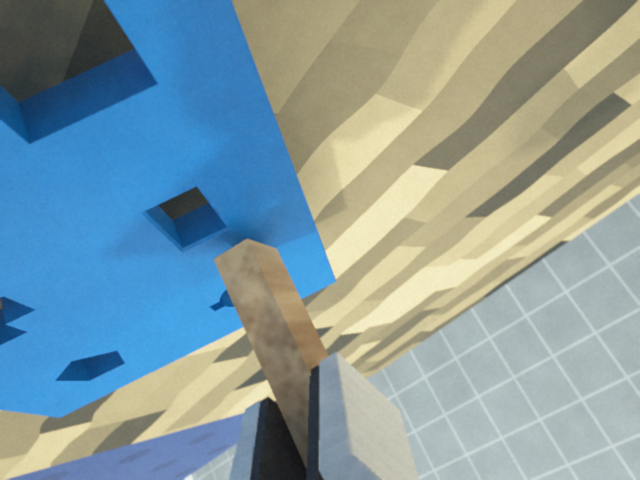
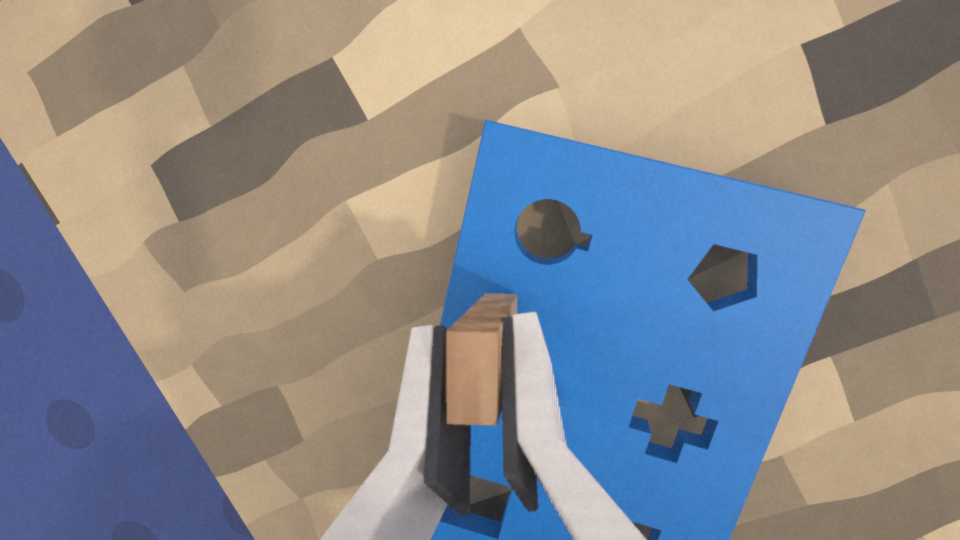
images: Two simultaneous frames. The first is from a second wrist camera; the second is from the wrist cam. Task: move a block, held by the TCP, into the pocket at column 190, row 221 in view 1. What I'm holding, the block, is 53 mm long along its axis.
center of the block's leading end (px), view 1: [246, 252]
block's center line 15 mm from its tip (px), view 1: [277, 319]
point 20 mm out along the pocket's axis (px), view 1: [228, 319]
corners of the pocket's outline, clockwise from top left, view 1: [145, 213], [197, 188], [228, 228], [183, 250]
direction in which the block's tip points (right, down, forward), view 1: [-0.44, -0.86, 0.25]
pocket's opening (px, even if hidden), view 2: [508, 378]
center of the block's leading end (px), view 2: [501, 322]
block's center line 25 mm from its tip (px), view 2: [490, 342]
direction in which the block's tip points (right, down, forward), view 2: [0.12, -0.07, 0.99]
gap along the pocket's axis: 3 mm
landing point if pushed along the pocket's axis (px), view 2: [502, 319]
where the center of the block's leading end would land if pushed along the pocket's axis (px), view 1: [241, 241]

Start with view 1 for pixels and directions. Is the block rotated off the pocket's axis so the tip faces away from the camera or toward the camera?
toward

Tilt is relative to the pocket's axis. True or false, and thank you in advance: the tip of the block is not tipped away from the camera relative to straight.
True

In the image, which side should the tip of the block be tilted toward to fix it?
Right

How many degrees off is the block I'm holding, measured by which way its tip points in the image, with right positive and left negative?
-2°

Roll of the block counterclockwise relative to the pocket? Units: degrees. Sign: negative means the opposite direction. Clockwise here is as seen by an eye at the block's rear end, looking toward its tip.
14

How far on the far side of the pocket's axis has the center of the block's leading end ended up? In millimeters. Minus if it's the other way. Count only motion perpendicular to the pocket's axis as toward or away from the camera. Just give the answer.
14

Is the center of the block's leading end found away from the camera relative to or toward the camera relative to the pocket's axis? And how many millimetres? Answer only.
14 mm away

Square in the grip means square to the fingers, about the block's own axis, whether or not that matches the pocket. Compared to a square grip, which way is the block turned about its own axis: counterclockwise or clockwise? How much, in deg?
9 deg clockwise
